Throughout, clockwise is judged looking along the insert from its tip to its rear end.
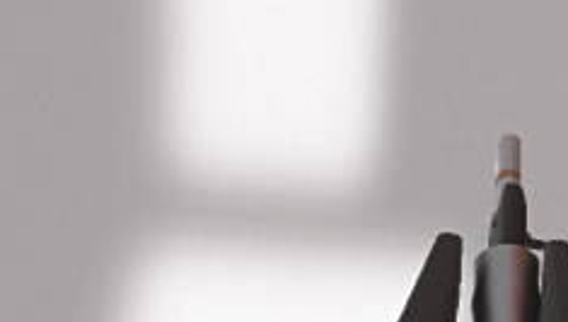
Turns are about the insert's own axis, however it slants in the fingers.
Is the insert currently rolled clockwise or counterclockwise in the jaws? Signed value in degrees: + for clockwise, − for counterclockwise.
-15
